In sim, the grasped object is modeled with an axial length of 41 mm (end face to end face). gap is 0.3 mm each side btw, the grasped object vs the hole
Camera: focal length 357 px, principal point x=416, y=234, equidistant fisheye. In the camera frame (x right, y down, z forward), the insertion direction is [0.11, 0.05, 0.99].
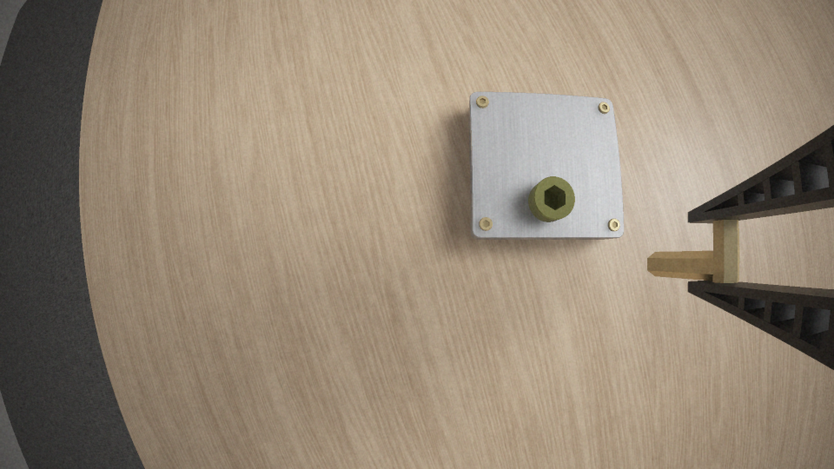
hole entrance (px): x=554, y=197
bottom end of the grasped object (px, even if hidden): x=654, y=264
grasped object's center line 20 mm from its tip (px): x=689, y=265
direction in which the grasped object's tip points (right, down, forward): [-0.02, 0.05, 1.00]
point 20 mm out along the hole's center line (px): x=570, y=188
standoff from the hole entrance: 10.9 mm
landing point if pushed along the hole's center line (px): x=640, y=263
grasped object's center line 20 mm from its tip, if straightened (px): x=684, y=265
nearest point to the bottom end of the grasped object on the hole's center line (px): x=563, y=192
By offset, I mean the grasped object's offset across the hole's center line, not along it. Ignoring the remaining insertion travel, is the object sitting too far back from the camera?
Yes.
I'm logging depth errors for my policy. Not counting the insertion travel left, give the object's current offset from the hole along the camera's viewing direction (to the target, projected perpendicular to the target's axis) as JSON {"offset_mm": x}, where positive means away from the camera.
{"offset_mm": 33.0}
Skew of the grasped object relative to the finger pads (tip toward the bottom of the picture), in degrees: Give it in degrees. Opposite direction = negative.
0
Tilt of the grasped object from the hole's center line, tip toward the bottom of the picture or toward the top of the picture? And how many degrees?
1° up
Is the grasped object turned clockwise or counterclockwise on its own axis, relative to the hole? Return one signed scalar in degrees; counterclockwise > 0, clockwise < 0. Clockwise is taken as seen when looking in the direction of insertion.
0
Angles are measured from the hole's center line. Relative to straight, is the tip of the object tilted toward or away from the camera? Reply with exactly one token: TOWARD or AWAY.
TOWARD
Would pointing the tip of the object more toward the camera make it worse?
Yes
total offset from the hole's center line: 44.9 mm
